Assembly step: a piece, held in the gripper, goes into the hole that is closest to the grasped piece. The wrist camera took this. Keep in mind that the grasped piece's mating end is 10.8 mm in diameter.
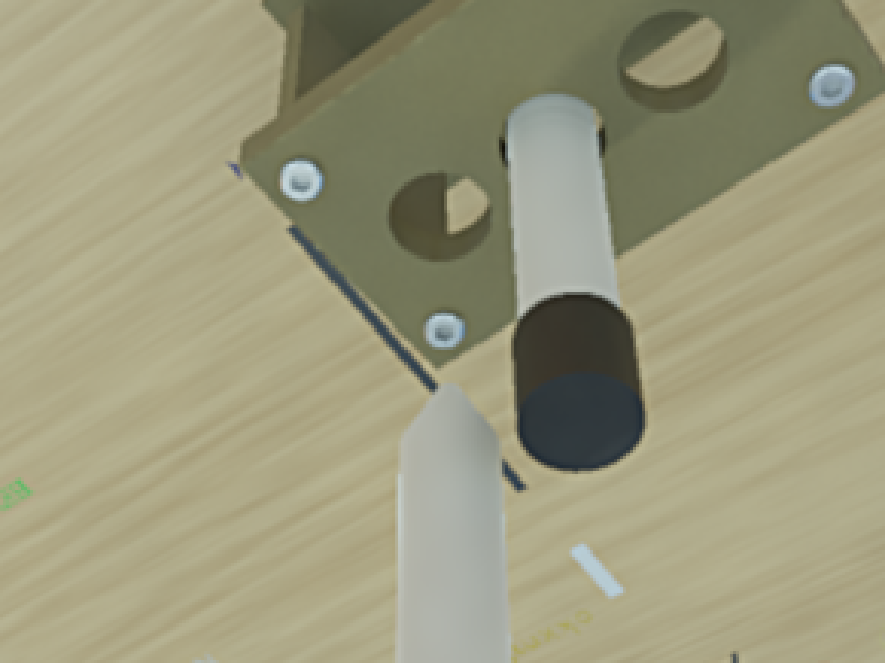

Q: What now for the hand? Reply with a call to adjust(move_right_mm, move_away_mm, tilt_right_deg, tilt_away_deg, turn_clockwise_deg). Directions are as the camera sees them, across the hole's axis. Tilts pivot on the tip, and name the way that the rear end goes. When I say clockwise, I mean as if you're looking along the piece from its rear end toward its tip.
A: adjust(-0.7, 0.0, 0, 0, 0)
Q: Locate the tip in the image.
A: (449, 392)
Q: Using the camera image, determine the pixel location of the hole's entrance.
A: (440, 218)
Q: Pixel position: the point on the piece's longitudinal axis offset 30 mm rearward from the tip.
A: (452, 583)
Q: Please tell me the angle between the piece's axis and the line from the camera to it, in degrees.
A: 39°
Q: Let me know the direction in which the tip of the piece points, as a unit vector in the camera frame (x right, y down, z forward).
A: [-0.01, -0.71, 0.71]
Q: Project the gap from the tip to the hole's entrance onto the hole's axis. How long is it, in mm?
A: 35 mm
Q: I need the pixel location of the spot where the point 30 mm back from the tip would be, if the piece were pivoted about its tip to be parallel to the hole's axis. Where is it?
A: (452, 583)
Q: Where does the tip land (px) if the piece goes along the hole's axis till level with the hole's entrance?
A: (446, 217)
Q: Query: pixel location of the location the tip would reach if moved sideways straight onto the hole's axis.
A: (442, 392)
